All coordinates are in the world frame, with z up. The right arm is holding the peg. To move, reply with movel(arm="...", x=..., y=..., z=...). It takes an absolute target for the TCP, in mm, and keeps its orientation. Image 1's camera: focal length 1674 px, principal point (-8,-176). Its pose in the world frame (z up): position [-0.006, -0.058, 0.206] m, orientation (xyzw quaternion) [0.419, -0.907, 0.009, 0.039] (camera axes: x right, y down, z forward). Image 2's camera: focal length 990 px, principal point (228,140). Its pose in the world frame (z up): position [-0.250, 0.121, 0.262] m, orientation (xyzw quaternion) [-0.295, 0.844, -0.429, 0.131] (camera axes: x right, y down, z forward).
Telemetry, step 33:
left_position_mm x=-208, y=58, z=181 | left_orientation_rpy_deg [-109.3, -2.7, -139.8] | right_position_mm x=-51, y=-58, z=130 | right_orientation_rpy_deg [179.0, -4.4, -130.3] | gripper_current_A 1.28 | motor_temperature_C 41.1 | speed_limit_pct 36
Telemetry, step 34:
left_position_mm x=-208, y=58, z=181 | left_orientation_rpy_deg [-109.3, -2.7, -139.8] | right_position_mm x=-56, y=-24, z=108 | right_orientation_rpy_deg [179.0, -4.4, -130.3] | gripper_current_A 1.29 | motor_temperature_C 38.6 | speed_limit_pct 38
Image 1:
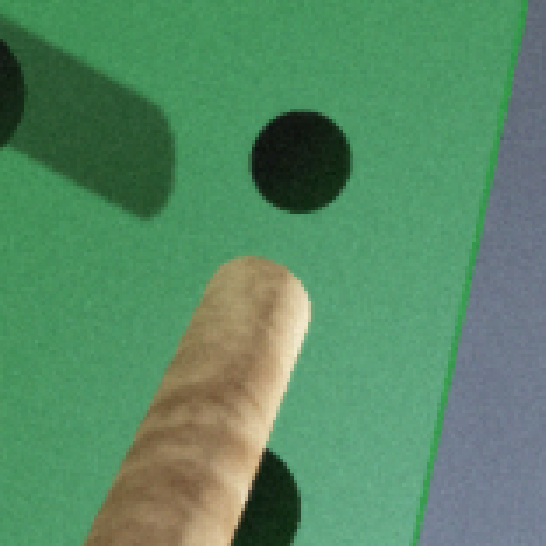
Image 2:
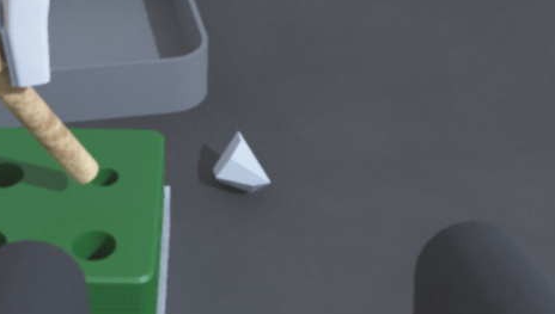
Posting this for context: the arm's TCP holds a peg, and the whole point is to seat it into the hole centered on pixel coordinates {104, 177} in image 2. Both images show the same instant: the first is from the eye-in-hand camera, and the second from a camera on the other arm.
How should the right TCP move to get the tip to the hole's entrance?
movel(arm="right", x=-53, y=-36, z=97)
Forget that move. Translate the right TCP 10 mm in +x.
movel(arm="right", x=-46, y=-24, z=108)
